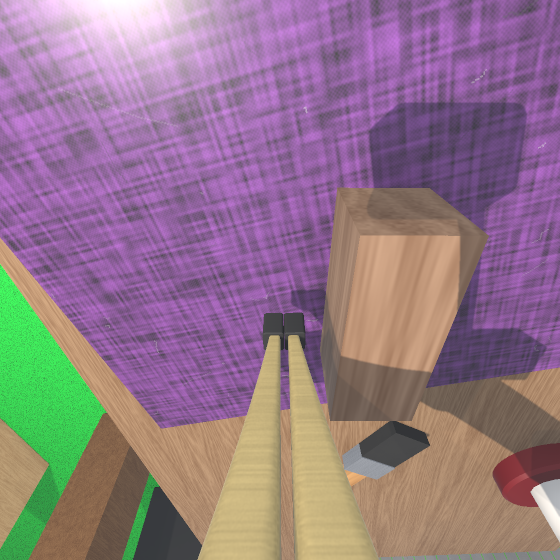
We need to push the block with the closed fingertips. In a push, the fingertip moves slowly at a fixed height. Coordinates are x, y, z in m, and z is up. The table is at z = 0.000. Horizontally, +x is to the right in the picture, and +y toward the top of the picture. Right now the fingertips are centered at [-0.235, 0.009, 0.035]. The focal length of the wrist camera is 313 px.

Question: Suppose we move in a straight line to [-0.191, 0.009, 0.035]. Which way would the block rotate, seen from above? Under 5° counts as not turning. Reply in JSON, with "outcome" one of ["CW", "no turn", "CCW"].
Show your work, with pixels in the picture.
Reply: The push goes from [283, 321] to [369, 320].
In the picture, it goes mostly right.
The center of mass is at [376, 311]. Projected to the push's height, it's at [380, 321].
The push's line passes through the center of mass.
Pushing right, through the center of mass, slides it with almost no turn.
Answer: {"outcome": "no turn"}

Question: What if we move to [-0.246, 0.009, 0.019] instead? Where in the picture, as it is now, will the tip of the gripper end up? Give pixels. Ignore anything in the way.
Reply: [263, 302]

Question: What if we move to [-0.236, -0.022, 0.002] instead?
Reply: [280, 323]

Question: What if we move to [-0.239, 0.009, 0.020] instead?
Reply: [276, 303]
